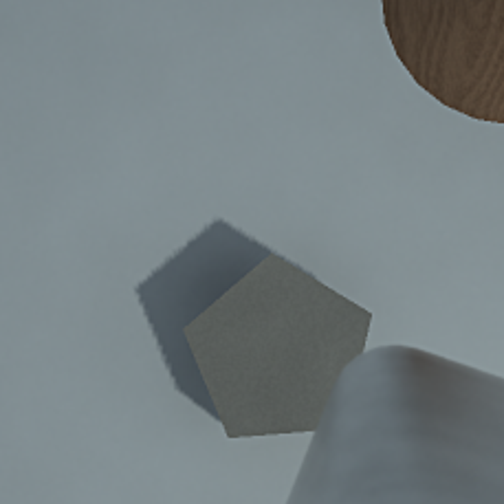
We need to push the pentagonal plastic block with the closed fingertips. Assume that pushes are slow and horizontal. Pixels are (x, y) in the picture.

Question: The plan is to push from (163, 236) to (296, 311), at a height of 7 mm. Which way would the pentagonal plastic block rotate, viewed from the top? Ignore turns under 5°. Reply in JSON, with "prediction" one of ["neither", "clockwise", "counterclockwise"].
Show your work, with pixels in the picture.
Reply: In the picture, it goes mostly right.
The center of mass is at (276, 350).
The push's line passes above the center of mass.
Pushing right, above the center of mass, turns it clockwise.
Answer: {"prediction": "clockwise"}
